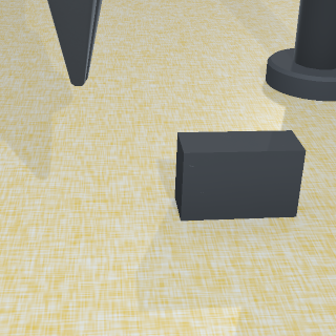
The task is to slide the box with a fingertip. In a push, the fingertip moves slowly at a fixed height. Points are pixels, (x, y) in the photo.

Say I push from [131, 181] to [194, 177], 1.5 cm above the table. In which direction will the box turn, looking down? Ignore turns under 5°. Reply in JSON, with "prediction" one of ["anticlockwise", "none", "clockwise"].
{"prediction": "clockwise"}
